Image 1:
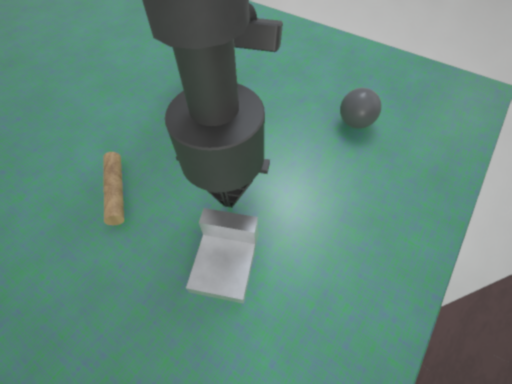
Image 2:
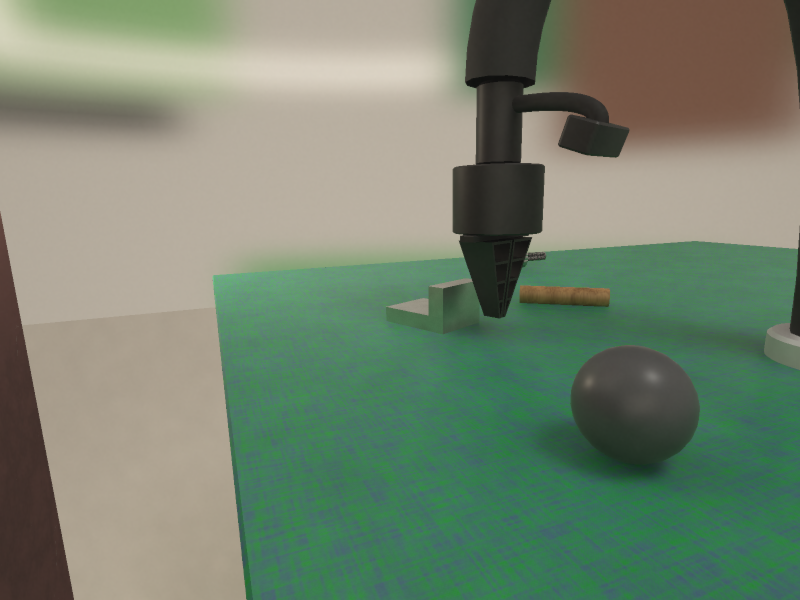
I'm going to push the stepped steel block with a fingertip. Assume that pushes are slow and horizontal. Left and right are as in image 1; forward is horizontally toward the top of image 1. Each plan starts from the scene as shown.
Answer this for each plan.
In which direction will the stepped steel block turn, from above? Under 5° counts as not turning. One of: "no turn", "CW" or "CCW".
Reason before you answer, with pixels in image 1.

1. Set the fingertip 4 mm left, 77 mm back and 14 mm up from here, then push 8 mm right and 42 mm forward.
Center of mass: (226, 249)
Path: (221, 257) to (231, 221)
The line of the push goes through the center of mass.
That leaves almost no lever to turn it.
Answer: no turn

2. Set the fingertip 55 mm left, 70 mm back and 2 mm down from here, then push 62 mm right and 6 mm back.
Center of mass: (226, 249)
Path: (176, 256) to (233, 262)
Looking along the push, its line passes 13 mm right of the center of mass.
Pushing on the right turns it counterclockwise.
Answer: CCW

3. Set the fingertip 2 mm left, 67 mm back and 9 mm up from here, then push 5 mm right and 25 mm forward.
Center of mass: (226, 249)
Path: (223, 250) to (229, 228)
Looking along the push, its line passes 1 mm left of the center of mass.
That leaves almost no lever to turn it.
Answer: no turn

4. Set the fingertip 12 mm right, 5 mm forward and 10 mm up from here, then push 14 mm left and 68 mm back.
Center of mass: (226, 249)
Path: (239, 193) to (224, 246)
The line of the push goes through the center of mass.
That leaves almost no lever to turn it.
Answer: no turn

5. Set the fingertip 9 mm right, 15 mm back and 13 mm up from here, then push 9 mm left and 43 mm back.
Center of mass: (226, 249)
Path: (235, 206) to (226, 240)
The line of the push goes through the center of mass.
That leaves almost no lever to turn it.
Answer: no turn

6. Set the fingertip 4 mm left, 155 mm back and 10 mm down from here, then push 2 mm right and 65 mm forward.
Center of mass: (226, 249)
Path: (218, 344) to (224, 277)
Looking along the push, its line passes 1 mm left of the center of mass.
That leaves almost no lever to turn it.
Answer: no turn
